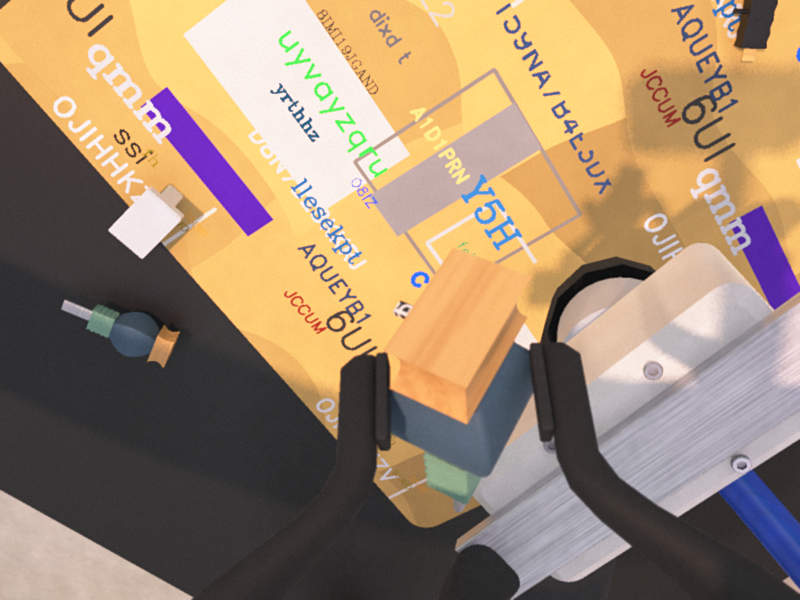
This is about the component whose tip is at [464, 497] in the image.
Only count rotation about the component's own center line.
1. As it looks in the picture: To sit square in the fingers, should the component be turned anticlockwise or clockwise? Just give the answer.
anticlockwise
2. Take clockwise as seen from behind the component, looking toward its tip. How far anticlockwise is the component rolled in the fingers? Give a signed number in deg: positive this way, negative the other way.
-30.5
